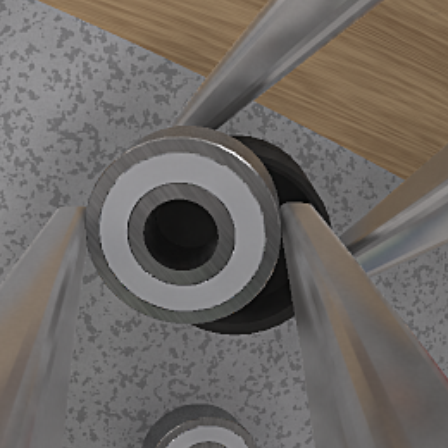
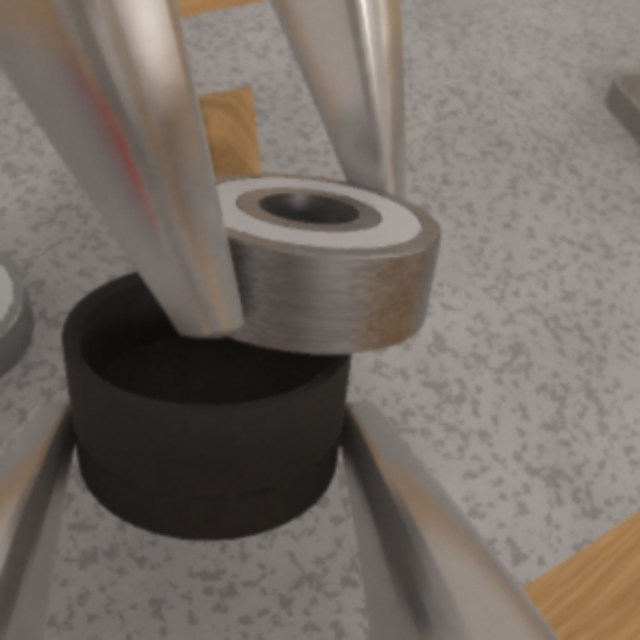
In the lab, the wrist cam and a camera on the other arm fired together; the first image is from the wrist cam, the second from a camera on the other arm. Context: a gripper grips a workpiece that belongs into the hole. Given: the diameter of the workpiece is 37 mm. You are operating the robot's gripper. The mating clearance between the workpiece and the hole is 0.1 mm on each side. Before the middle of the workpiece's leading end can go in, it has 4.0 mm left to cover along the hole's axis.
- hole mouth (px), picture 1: (237, 249)
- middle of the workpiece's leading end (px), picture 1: (189, 215)
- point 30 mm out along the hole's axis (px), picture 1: (243, 310)
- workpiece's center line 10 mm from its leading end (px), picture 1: (182, 230)
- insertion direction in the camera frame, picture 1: [0.04, -0.28, 0.96]
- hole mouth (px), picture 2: (207, 323)
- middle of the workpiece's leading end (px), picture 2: (299, 292)
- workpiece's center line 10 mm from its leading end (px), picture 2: (307, 227)
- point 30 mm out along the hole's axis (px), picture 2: (207, 119)
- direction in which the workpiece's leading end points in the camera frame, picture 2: [-0.05, 0.85, 0.53]
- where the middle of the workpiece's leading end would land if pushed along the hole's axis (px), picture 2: (297, 316)
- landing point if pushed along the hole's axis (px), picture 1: (190, 209)

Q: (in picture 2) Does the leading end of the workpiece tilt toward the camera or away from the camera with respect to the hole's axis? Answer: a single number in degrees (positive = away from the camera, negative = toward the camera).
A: -4

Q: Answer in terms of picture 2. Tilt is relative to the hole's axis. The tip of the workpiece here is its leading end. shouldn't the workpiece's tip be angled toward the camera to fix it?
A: no

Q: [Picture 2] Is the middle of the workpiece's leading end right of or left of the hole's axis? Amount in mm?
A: right, 13 mm

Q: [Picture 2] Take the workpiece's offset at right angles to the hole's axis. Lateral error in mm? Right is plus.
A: 13 mm

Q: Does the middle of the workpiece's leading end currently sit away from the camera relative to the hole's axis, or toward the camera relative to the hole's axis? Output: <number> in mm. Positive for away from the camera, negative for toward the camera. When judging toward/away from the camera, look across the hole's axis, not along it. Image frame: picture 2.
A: +3

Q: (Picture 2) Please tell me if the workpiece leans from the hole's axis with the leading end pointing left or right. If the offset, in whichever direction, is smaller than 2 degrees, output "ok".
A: left

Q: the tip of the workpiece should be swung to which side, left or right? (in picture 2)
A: right

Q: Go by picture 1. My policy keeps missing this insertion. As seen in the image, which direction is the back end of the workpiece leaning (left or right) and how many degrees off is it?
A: Left, 5 degrees
